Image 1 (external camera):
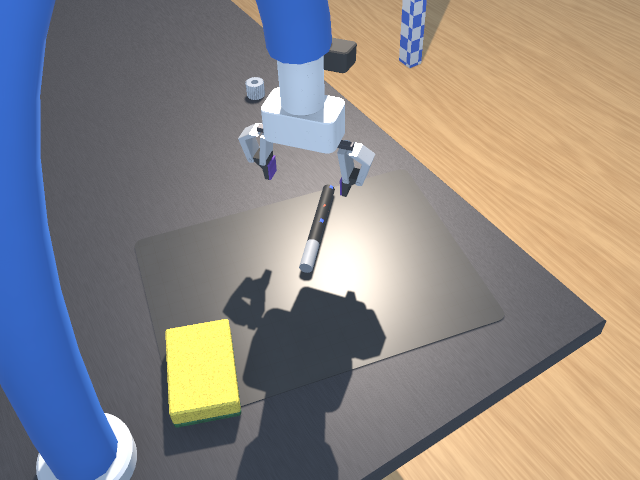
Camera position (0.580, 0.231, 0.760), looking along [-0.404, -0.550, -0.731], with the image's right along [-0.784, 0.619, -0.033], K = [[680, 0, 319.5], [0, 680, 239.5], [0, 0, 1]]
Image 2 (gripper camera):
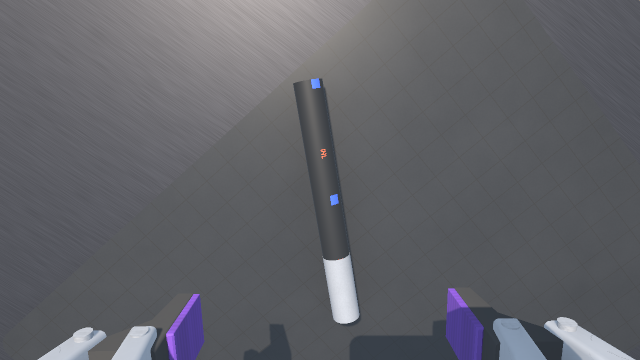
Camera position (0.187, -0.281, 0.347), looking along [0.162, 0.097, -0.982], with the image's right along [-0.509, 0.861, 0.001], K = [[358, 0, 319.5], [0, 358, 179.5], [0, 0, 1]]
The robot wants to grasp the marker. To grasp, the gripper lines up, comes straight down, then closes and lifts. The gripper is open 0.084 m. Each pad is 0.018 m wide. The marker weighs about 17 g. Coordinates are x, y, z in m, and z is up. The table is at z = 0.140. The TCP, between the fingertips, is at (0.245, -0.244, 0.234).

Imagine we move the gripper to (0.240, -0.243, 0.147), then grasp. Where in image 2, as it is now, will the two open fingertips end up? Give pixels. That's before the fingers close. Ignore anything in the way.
(257, 226) and (401, 223)

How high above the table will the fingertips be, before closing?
0.007 m

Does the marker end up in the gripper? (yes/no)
yes
